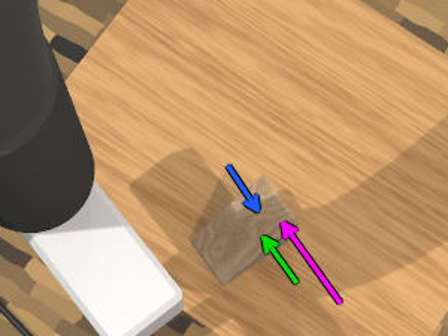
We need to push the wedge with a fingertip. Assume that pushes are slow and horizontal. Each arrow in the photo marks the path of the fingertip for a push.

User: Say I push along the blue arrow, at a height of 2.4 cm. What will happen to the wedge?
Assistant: It slides, and turns clockwise by about 20° (seen from above).
